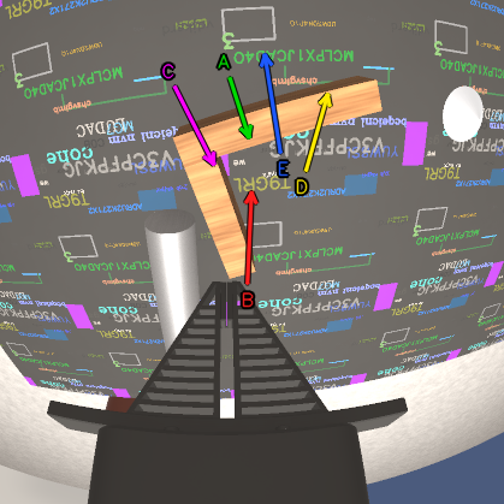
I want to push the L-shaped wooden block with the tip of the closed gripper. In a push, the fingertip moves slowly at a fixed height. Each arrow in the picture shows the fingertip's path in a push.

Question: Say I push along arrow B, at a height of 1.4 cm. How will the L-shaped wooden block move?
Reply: It slides along with almost no turn.
